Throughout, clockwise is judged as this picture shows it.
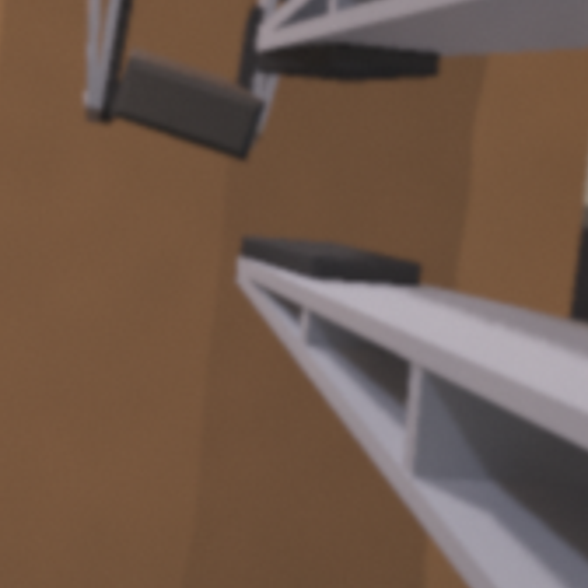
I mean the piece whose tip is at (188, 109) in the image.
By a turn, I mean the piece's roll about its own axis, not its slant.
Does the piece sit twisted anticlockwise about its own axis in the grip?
no
